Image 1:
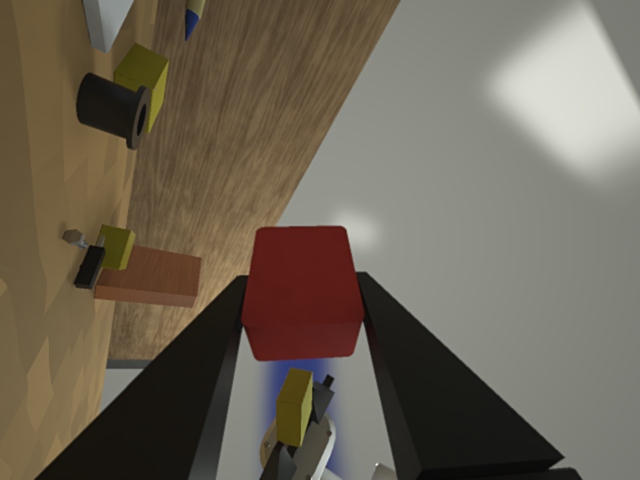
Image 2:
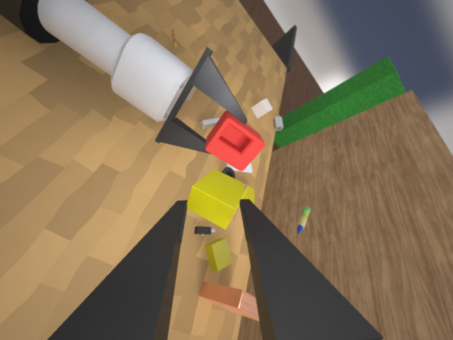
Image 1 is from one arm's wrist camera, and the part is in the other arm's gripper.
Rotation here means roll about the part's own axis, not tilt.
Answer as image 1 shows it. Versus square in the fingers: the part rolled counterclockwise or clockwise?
counterclockwise
